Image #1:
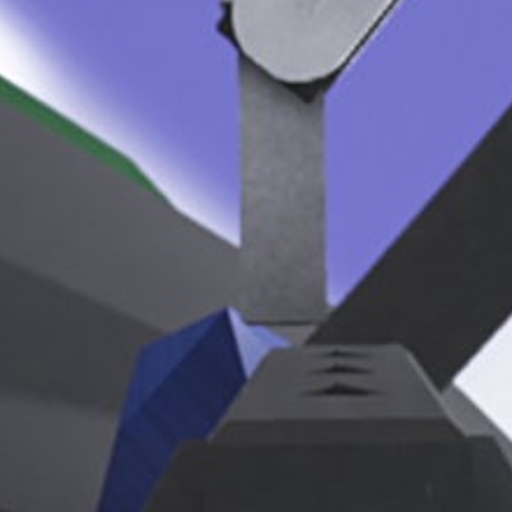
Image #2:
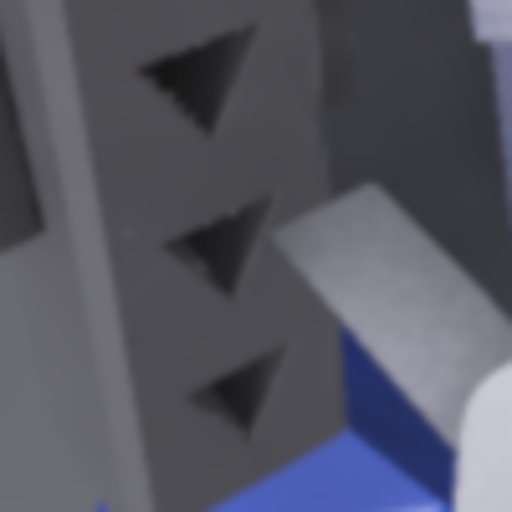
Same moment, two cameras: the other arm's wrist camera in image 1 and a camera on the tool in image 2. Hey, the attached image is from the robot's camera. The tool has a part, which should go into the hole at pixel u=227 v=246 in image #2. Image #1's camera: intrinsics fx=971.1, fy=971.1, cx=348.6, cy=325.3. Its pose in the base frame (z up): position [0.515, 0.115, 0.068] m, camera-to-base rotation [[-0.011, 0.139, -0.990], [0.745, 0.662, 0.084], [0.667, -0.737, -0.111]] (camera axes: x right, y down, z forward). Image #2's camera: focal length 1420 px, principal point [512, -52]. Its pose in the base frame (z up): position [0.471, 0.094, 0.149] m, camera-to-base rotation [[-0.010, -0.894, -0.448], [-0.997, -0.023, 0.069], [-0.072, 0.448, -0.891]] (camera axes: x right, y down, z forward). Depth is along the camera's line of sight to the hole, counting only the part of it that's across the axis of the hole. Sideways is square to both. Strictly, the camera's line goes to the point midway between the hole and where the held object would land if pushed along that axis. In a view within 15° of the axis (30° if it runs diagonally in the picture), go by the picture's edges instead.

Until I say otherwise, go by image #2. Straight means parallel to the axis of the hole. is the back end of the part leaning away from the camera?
yes

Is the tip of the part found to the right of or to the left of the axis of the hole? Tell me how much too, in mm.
6.9 mm right

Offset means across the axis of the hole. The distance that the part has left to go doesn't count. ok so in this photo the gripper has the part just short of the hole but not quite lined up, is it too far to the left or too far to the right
too far to the right

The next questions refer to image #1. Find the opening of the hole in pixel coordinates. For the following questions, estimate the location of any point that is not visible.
[334, 369]

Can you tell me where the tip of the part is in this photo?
[284, 325]

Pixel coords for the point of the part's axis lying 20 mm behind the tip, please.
[282, 169]

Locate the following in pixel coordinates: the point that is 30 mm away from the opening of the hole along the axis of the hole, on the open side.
[331, 139]

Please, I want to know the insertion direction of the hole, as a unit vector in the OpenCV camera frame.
[0.01, 1.00, 0.08]

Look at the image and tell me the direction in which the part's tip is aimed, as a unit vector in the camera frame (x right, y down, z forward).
[0.01, 1.00, 0.01]

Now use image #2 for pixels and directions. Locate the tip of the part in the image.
[320, 229]

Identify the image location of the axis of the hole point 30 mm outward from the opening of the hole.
[417, 459]

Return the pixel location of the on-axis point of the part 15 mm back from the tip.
[418, 336]

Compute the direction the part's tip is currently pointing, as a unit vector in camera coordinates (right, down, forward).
[-0.62, -0.46, 0.64]

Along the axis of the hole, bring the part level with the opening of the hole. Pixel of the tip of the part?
[285, 193]

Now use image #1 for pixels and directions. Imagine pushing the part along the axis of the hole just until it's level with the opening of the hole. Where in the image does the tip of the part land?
[285, 373]
